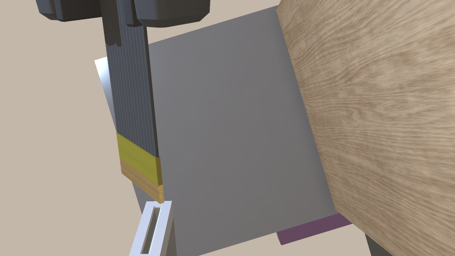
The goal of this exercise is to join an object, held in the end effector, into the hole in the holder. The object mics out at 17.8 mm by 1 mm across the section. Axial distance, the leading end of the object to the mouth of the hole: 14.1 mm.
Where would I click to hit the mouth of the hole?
[151, 227]
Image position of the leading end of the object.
[141, 186]
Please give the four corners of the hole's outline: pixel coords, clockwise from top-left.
[154, 206], [160, 206], [148, 253], [141, 253]
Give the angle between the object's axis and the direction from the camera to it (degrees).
62 degrees
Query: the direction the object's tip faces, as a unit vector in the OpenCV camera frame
[0.03, 0.94, 0.35]
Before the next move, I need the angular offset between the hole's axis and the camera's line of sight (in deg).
55 degrees
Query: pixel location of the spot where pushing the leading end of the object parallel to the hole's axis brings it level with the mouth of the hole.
[148, 241]
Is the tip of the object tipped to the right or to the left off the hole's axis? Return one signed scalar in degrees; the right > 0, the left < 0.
0
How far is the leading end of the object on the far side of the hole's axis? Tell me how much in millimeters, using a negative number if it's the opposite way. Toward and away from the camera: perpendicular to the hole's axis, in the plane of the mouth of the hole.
-4.8
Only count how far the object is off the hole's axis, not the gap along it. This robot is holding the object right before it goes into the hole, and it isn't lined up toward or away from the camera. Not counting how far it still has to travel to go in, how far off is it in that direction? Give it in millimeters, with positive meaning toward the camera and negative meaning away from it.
+4.8 mm
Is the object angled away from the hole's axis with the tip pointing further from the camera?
No
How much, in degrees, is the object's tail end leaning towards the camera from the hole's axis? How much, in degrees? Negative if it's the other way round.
-2
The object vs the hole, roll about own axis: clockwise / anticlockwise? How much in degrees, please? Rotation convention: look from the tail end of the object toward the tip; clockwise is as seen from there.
Anticlockwise, 38 degrees
